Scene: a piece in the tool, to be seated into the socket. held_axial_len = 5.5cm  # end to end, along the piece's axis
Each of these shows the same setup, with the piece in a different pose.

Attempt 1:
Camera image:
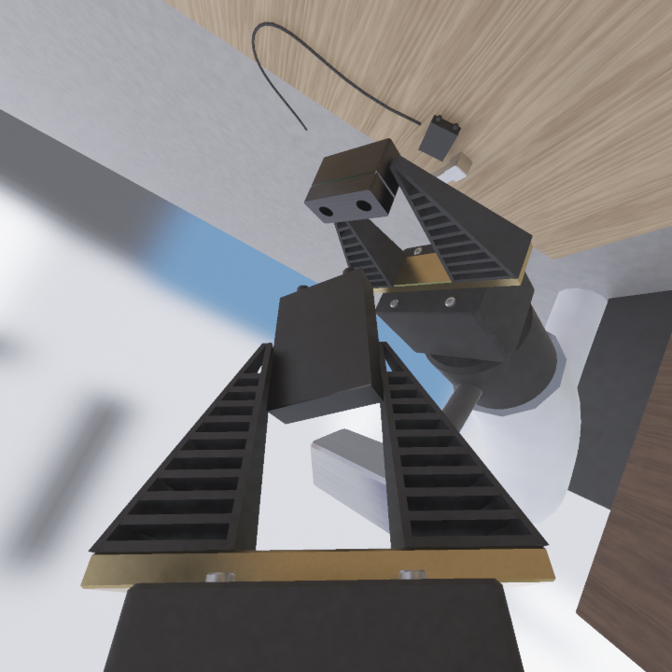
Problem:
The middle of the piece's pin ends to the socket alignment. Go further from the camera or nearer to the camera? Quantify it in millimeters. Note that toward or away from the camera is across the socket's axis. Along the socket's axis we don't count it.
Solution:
2.9 mm nearer
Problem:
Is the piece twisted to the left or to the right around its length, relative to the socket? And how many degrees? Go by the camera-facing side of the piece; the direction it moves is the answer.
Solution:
8° right
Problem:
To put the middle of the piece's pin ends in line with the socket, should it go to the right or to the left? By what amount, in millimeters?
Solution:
4.2 mm left
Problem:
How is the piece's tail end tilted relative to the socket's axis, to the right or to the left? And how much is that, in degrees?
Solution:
14° right
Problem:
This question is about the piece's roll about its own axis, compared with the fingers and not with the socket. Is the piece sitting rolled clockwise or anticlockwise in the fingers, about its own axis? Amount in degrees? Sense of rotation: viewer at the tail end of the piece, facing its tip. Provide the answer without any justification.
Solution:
25° anticlockwise

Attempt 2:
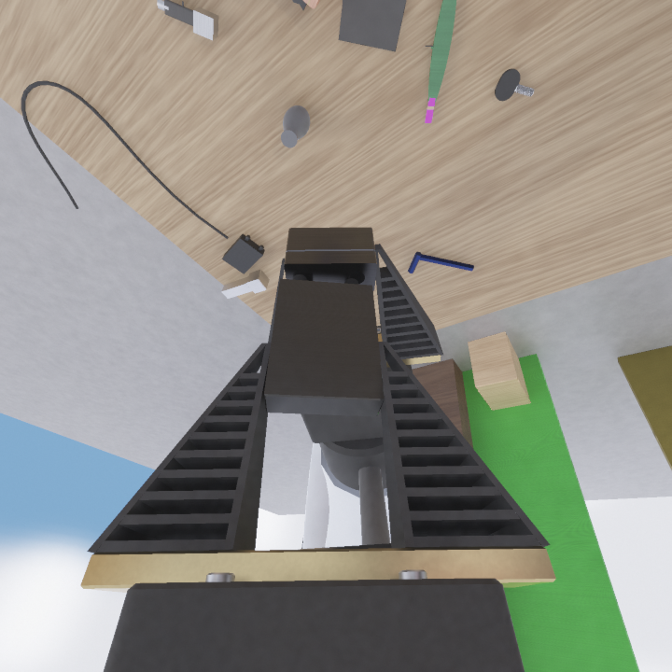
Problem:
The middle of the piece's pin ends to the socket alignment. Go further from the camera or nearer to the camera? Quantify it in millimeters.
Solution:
1.1 mm nearer
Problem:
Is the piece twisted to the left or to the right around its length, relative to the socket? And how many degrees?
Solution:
6° right
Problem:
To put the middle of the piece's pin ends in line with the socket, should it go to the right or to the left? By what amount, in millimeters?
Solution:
2.0 mm right
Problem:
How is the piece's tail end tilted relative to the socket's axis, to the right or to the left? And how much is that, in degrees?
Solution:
0°
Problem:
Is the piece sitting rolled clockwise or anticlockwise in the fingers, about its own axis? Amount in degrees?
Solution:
6° clockwise

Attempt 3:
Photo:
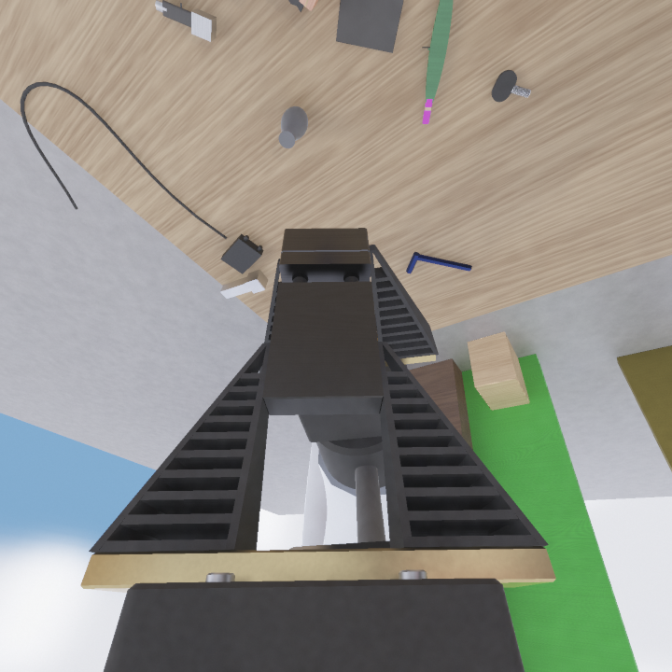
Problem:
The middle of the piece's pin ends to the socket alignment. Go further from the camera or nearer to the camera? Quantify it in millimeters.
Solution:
0.0 mm
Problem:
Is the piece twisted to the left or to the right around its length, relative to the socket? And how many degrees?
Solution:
0°
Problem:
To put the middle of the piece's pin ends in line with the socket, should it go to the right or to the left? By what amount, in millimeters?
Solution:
0.0 mm
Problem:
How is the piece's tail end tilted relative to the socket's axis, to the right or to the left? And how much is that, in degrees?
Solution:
0°
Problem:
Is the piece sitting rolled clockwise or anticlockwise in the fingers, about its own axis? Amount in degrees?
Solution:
0°

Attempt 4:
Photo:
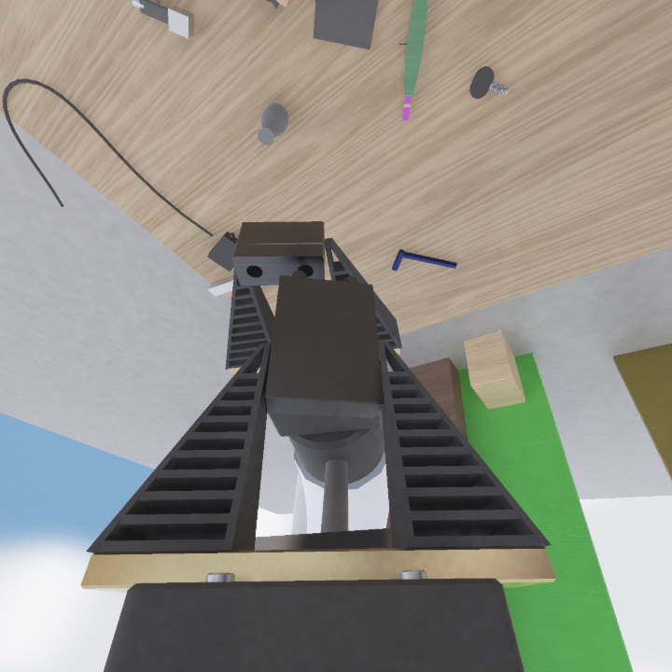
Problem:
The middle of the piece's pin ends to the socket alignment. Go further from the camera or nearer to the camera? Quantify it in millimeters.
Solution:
3.2 mm further
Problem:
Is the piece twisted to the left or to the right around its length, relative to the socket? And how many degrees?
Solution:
9° right
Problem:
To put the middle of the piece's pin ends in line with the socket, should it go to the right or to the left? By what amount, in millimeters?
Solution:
17.9 mm left
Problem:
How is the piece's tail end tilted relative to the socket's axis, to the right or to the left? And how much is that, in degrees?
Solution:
0°
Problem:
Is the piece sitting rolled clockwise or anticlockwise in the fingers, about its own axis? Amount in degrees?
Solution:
9° clockwise

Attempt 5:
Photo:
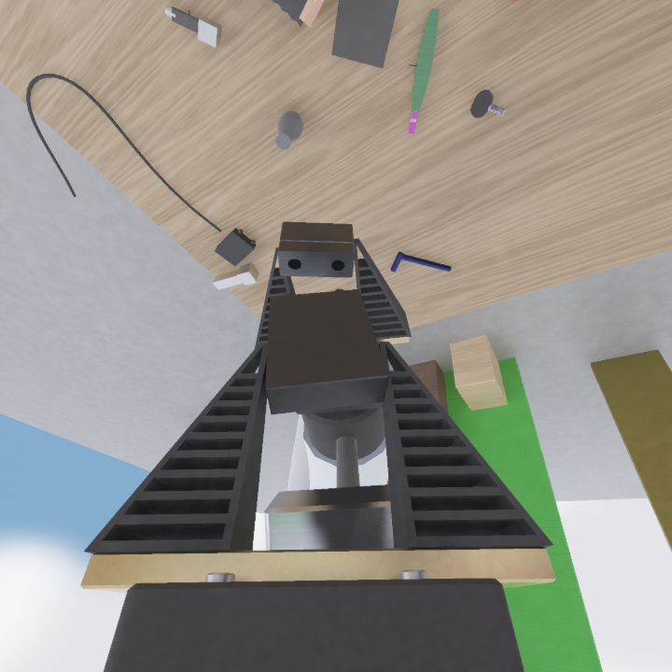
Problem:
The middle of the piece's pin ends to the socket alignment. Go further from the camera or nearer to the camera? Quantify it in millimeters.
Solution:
6.0 mm further
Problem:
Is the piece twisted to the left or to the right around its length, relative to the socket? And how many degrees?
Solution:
3° left
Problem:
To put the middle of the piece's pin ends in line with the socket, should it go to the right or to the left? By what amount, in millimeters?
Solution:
0.3 mm right
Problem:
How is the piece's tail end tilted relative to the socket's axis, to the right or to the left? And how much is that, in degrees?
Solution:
6° right
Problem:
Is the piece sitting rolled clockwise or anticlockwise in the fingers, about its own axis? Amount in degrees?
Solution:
1° anticlockwise

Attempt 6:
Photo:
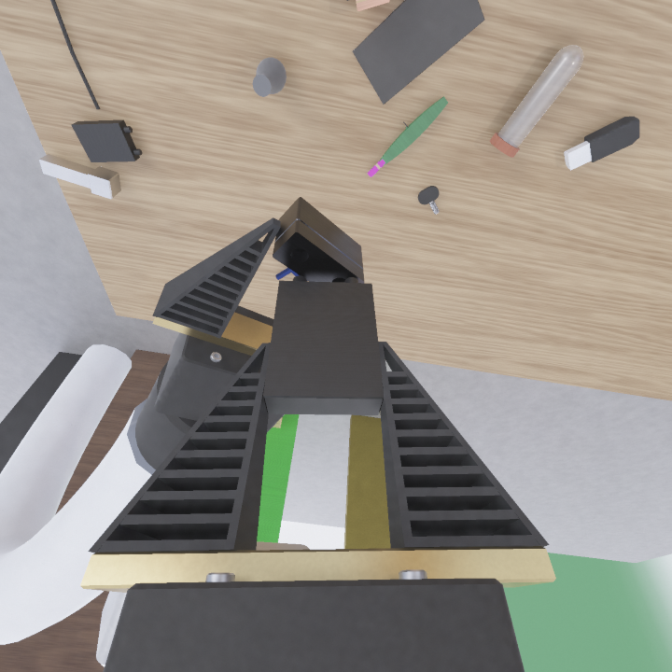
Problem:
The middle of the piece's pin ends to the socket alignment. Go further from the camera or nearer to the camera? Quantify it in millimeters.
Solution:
4.6 mm nearer
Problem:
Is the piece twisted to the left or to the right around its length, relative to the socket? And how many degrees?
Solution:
41° left
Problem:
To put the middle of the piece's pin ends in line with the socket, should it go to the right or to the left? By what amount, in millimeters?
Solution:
2.2 mm left
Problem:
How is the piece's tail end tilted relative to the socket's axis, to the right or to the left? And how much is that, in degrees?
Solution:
0°
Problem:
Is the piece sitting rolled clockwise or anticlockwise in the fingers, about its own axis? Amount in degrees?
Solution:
3° clockwise

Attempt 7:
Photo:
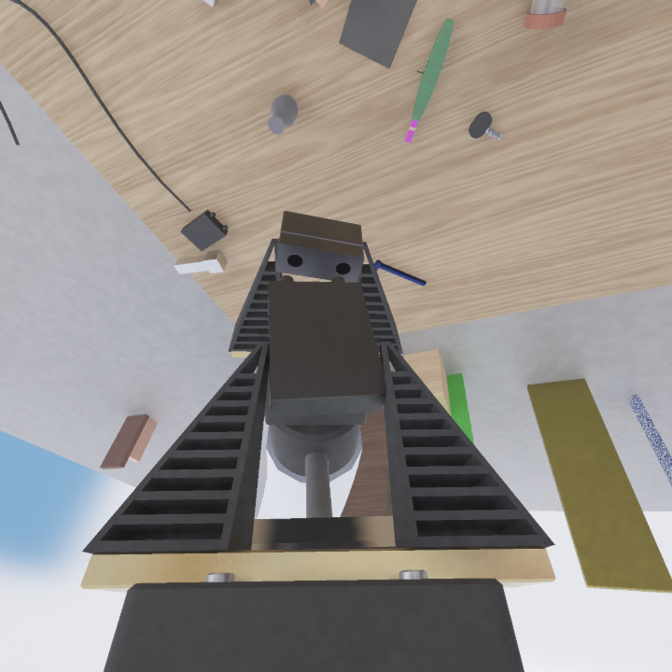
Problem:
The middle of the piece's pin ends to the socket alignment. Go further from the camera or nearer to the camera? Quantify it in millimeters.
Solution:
1.4 mm further
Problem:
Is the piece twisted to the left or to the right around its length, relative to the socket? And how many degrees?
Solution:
4° left
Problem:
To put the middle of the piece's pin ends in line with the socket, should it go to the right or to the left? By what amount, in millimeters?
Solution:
2.5 mm right
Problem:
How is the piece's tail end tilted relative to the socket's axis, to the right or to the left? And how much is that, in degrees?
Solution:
7° right
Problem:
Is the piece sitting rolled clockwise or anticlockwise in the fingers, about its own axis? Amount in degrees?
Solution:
9° clockwise

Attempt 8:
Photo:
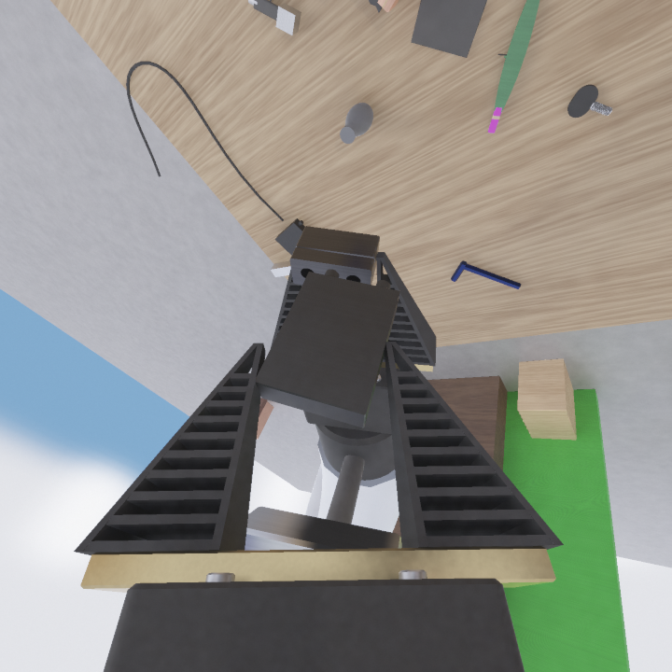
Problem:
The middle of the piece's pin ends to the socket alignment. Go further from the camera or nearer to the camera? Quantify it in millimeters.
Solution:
13.4 mm further
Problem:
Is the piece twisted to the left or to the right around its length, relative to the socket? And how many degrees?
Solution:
0°
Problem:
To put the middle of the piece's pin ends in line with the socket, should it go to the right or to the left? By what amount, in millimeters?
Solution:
10.9 mm left
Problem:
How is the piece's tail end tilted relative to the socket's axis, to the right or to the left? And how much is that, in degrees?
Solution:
4° left
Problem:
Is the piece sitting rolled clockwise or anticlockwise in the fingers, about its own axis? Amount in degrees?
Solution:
1° anticlockwise
